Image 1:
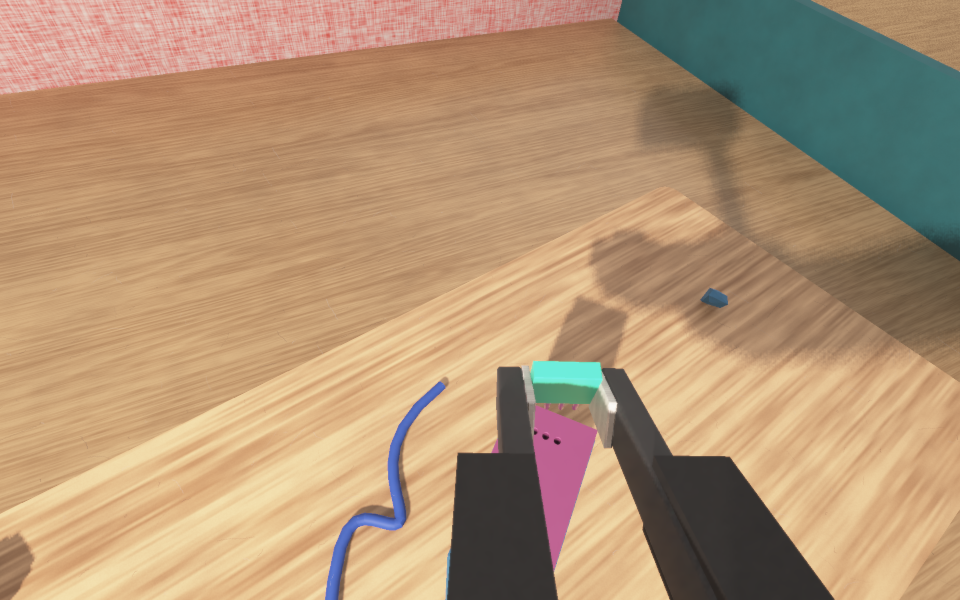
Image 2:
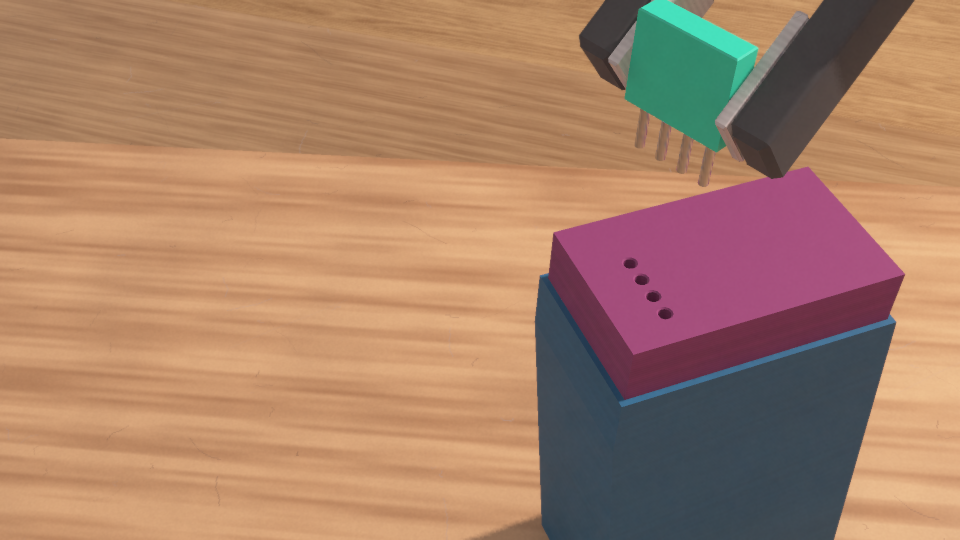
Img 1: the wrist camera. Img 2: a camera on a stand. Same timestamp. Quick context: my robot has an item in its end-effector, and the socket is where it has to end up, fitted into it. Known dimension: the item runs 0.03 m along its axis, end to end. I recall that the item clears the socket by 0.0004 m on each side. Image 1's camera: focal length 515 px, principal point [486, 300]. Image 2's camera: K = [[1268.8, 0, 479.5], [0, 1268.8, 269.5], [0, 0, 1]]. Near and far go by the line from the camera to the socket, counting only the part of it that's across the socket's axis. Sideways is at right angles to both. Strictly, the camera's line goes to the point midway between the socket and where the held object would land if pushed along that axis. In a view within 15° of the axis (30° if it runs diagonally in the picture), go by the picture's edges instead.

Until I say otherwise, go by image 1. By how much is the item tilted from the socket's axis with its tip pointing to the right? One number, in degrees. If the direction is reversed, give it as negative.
-1
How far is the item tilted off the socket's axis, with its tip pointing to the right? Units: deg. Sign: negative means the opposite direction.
-1
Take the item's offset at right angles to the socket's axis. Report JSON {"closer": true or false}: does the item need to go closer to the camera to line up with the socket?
{"closer": false}
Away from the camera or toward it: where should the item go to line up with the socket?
Away from it
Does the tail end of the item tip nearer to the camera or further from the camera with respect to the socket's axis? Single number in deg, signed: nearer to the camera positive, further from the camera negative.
1
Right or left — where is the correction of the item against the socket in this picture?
Left
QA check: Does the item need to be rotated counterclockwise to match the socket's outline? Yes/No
No
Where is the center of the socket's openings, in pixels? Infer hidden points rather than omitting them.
[540, 433]
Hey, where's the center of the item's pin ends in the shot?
[553, 407]
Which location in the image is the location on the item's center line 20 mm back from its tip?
[562, 383]
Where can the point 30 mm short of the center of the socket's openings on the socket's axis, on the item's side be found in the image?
[549, 403]
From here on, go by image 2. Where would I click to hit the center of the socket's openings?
[647, 287]
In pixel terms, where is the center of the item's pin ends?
[670, 164]
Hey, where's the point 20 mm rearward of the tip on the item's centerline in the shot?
[688, 76]
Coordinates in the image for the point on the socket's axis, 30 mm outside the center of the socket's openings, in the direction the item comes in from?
[668, 175]
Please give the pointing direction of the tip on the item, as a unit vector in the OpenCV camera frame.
[-0.05, 0.72, 0.69]
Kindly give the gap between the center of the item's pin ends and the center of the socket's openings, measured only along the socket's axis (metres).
0.0310
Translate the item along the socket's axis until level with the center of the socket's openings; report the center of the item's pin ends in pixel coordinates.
[648, 280]
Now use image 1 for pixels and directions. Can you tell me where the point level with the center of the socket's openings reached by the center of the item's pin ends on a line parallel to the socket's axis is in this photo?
[543, 437]
